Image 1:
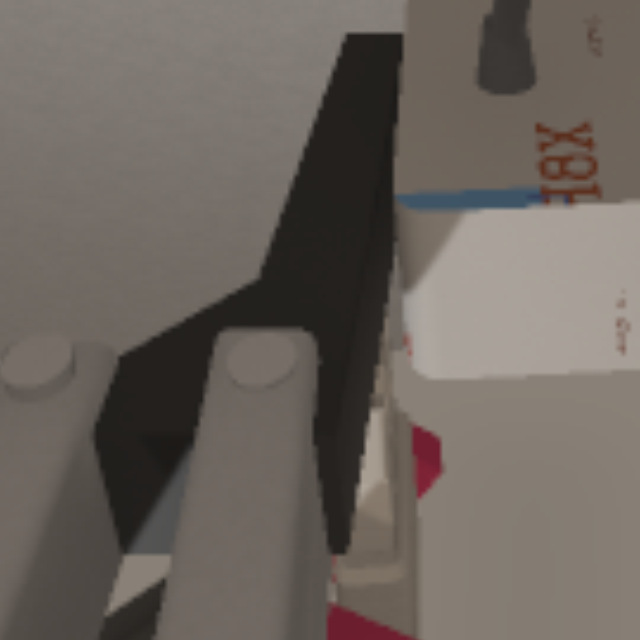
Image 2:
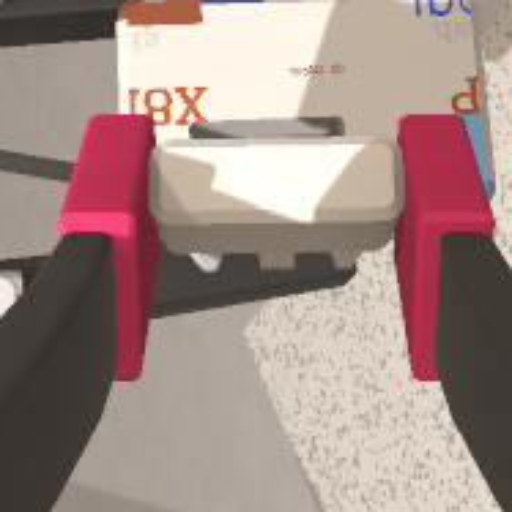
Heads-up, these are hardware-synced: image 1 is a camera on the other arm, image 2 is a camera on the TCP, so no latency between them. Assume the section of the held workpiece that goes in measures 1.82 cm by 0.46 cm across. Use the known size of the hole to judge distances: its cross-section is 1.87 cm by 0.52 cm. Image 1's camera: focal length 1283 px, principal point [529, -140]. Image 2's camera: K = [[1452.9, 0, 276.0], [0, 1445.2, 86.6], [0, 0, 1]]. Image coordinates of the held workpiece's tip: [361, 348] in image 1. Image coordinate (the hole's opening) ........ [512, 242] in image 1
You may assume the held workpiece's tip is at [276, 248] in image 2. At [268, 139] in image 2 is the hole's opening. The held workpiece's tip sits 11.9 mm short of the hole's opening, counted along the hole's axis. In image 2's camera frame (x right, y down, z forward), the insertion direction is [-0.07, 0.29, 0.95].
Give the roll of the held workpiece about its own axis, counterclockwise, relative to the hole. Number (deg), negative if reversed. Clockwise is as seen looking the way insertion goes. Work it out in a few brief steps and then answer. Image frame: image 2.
Across its tip, its midline runs from [201, 249] to [351, 246]
Matched to the hole, that would run from [201, 252] to [351, 243]
So it's rolled about 2° clockwise
Answer: -2

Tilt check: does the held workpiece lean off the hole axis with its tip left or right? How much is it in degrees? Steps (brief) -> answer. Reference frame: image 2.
Tip at [276, 248]
30 mm back along its center line: [276, 188]
If it were straight, that would be at [301, 187]
The difference has a component of 24.9 px left
At about 11.14 px/mm, that's 24.9 / 11.14 = 2.2 mm
Its tail end leans asin(2.2 / 30) = 4° that way, so its tip points right
Answer: right, 4°

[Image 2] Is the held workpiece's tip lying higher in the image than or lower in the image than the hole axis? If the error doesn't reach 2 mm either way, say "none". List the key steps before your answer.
Tip at [276, 248], hole at [268, 139]
Gap along the axis ≈ 11.9 mm
Pushed straight in, it lands at [268, 266]
Its miss has a component of 127.1 px down in the image
Scale that way ≈ 8.22 px/mm
Offset = 127.1 / 8.22 = 15.5 mm
Answer: lower
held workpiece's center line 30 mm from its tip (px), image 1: [381, 572]
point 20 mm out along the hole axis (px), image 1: [518, 394]
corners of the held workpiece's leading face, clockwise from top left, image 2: [201, 228], [350, 226], [352, 267], [201, 270]
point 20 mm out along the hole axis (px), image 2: [280, 92]
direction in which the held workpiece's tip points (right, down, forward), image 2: [0.00, 0.29, 0.96]
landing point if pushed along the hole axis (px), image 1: [351, 256]
